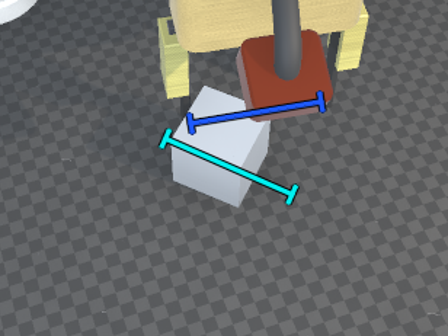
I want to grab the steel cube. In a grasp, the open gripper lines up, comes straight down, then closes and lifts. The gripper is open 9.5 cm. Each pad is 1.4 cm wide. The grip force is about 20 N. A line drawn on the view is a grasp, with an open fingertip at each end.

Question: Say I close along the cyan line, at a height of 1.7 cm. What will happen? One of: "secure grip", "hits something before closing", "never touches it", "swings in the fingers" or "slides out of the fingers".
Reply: secure grip
